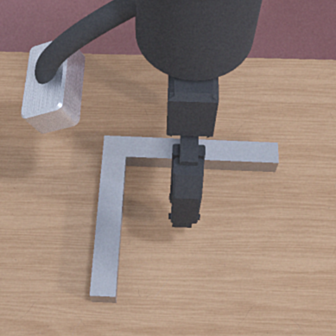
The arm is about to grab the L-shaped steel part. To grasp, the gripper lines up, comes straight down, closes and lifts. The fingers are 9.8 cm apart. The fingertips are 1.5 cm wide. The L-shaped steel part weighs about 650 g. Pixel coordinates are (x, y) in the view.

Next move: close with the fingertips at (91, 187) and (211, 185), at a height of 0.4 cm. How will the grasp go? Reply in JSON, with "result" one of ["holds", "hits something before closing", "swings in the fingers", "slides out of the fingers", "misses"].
{"result": "holds"}
